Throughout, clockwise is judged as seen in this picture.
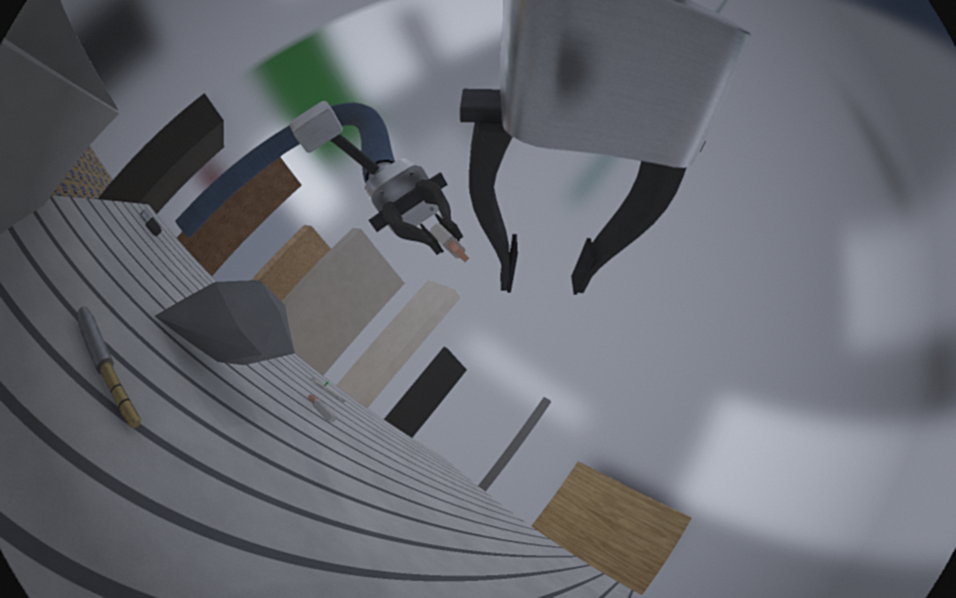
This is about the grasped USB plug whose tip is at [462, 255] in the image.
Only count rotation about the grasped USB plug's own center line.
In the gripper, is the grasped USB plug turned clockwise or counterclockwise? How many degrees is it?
13° counterclockwise
